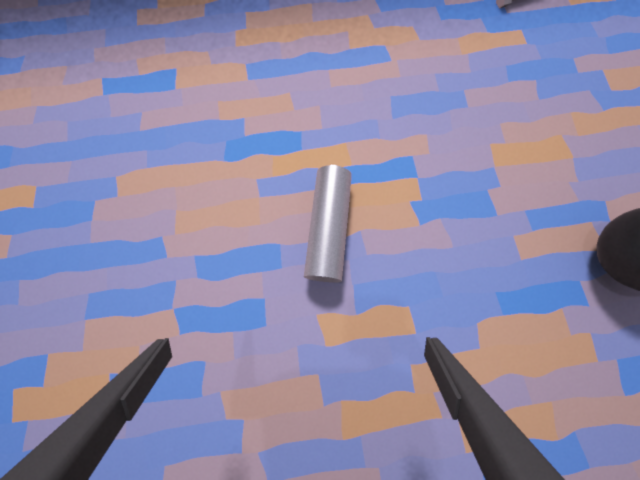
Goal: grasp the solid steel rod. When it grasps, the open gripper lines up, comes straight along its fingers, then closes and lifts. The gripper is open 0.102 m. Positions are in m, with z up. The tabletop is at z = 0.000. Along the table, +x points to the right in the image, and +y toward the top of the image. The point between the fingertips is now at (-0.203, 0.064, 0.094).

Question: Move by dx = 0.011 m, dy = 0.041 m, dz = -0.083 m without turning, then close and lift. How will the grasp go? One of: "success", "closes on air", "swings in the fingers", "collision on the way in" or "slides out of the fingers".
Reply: success

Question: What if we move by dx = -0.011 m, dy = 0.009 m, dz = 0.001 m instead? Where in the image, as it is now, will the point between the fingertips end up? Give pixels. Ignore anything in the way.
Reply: (271, 323)

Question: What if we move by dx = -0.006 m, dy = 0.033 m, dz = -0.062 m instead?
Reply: (296, 282)
